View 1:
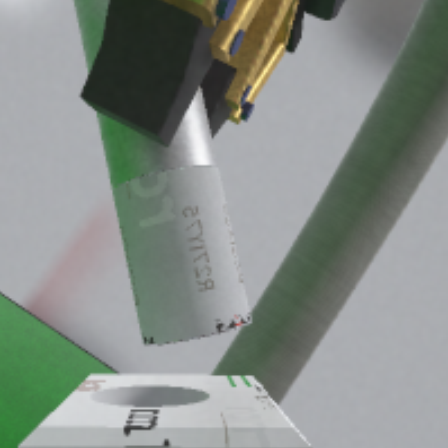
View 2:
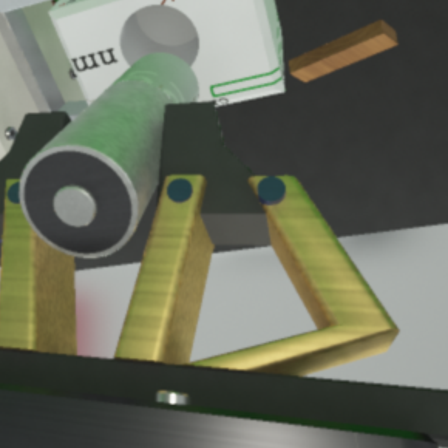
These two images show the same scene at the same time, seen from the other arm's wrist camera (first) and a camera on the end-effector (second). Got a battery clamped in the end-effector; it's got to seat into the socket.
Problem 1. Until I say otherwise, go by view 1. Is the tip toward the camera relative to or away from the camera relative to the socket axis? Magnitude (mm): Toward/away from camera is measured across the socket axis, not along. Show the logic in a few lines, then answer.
View 1: tip at (197, 334), socket at (149, 395)
View 2: tip at (161, 90), socket at (158, 43)
Let g be the gap along the axis, d the offset away from view 1's camera, and s the offset to the right in view 1
s ≈ 9.0 mm
In view 1 it looks 11.1 mm out along the axis: 0.99 g + 0.17 d - 0.01 s = 11.1
In view 2 it looks 5.2 mm across the axis (right is positive): 0.78 d + 0.62 s = 5.2
Solving: g = 11.4 mm, d = -0.5 mm
Answer: Toward, 0.5 mm
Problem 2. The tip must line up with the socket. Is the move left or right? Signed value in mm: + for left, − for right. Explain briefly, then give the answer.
Tip at (197, 334), socket at (149, 395)
Gap along the axis ≈ 11.4 mm
Pushed straight in, it lands at (197, 395)
Its miss has a component of 47.8 px right
Scale that way ≈ 5.3 px/mm
Offset = 47.8 / 5.3 = 9.0 mm
Answer: 9.0
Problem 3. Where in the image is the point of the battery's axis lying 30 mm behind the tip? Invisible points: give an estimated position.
(165, 180)
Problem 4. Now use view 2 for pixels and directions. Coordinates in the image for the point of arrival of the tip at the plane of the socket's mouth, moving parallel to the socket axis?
(167, 71)
